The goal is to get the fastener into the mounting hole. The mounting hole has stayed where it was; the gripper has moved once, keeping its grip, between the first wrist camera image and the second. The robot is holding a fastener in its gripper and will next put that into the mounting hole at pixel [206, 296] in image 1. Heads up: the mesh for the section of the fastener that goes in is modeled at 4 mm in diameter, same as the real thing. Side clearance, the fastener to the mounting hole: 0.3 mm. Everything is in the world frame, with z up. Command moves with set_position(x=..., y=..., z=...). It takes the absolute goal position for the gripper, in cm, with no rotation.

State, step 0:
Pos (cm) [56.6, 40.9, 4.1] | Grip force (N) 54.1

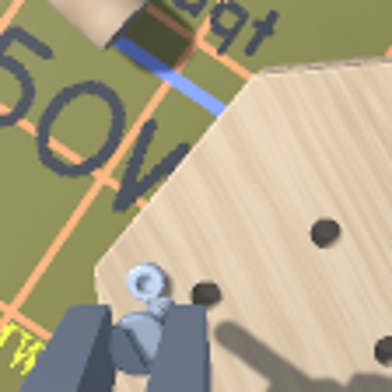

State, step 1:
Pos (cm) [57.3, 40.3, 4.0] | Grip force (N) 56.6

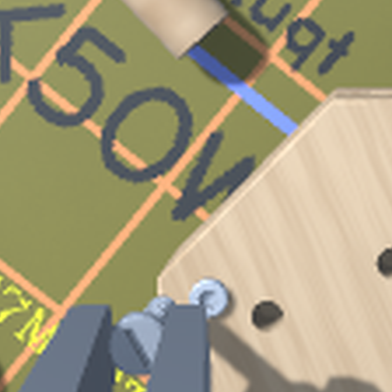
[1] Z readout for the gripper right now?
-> 4.0 cm

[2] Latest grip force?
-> 56.6 N
